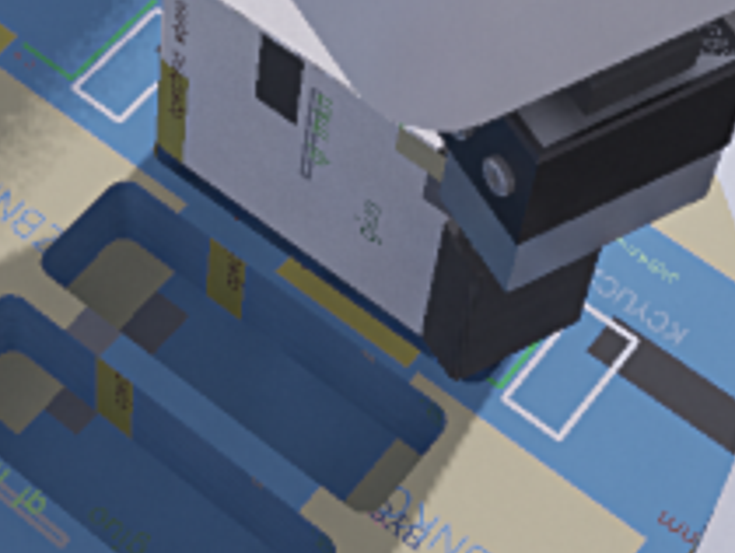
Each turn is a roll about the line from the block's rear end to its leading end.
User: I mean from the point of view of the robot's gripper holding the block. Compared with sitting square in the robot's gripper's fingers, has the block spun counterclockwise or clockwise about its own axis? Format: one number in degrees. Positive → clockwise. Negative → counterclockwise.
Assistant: -22

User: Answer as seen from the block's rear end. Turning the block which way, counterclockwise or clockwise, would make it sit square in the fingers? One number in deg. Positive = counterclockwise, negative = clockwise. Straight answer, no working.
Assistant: -22
